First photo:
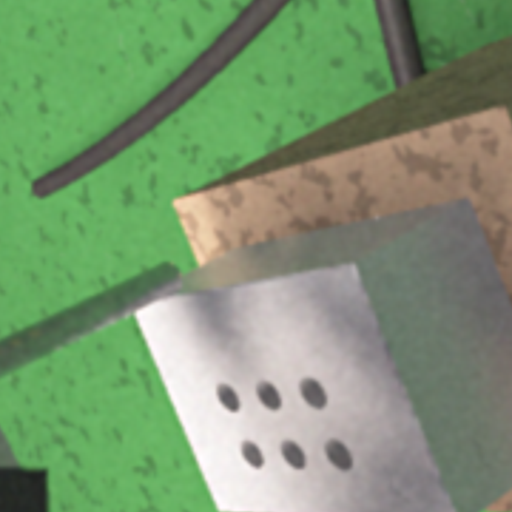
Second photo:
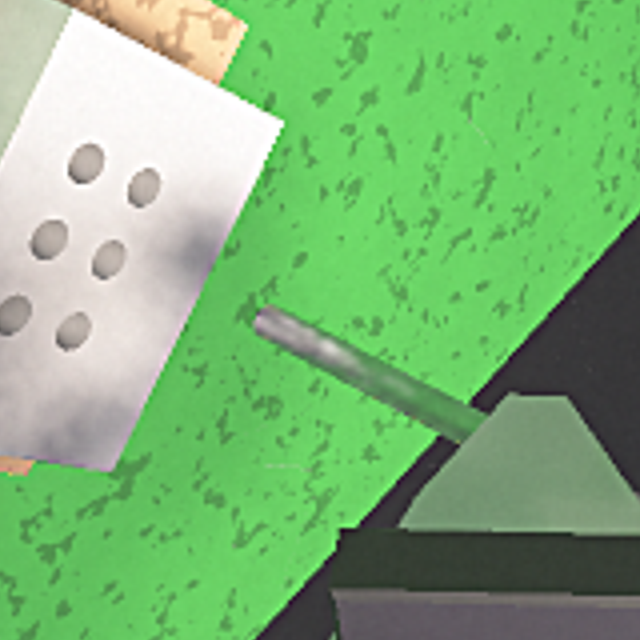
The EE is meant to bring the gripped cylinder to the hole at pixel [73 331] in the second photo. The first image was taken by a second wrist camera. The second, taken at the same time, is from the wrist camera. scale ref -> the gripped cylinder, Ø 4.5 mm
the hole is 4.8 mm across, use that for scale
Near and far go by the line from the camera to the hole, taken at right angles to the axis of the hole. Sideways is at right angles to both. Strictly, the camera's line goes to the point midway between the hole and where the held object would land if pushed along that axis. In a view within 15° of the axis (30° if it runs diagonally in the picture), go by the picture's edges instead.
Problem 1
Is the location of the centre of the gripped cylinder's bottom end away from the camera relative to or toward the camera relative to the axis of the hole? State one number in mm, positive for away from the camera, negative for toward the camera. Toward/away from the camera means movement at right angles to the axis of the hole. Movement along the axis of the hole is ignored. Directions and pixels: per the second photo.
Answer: 19.4
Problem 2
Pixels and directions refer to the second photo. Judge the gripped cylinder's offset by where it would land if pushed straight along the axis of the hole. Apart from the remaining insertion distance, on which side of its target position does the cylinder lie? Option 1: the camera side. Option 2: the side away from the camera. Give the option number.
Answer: 2
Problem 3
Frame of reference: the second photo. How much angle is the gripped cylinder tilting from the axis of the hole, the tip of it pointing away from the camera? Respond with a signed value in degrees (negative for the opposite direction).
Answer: -1.5
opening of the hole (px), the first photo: [312, 392]
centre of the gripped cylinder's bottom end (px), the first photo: [175, 274]
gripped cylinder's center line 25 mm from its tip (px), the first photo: [27, 345]
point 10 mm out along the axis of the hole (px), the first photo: [259, 425]
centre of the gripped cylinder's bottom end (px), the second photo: [262, 318]
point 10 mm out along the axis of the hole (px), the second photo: [131, 368]
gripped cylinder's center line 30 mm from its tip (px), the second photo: [448, 416]
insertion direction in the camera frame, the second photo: [-0.79, -0.41, 0.45]
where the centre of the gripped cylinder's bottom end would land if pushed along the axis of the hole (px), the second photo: [227, 298]
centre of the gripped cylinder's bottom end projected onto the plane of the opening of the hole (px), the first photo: [209, 256]
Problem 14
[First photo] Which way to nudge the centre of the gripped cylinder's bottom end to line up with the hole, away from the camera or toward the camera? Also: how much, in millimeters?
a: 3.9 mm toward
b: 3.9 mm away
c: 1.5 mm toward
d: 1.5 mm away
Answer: a
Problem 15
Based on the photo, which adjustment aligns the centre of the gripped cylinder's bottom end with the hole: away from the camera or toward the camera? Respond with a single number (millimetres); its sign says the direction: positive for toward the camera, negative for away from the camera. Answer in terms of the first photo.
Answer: 3.9
